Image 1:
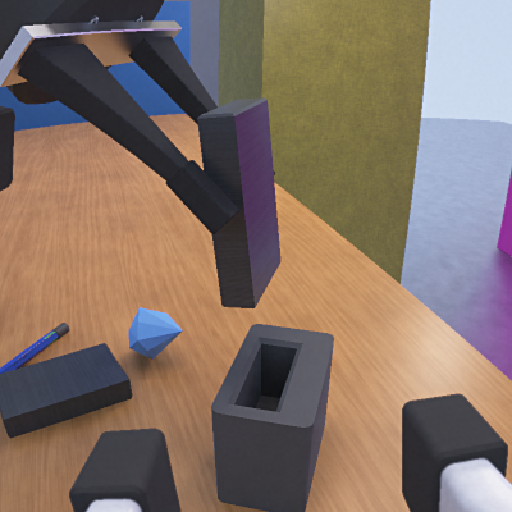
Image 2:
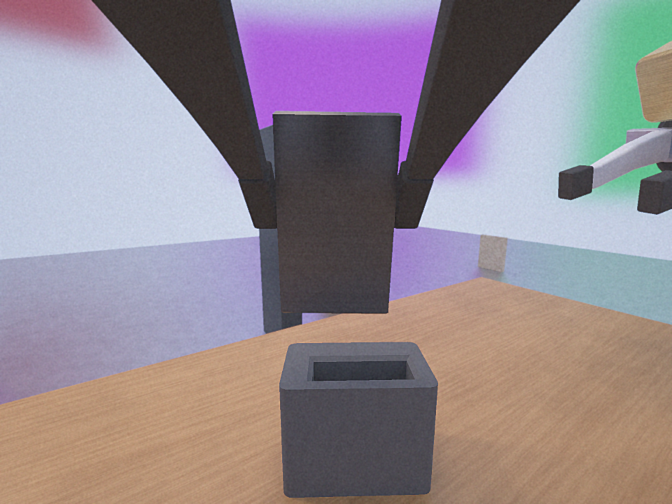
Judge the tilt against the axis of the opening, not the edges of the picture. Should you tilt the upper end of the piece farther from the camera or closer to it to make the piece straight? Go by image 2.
farther

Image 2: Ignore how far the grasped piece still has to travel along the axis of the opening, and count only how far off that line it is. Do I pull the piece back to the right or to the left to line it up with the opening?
right

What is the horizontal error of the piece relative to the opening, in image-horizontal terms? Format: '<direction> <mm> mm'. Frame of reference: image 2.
left 11.8 mm

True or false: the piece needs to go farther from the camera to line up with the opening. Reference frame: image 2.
True
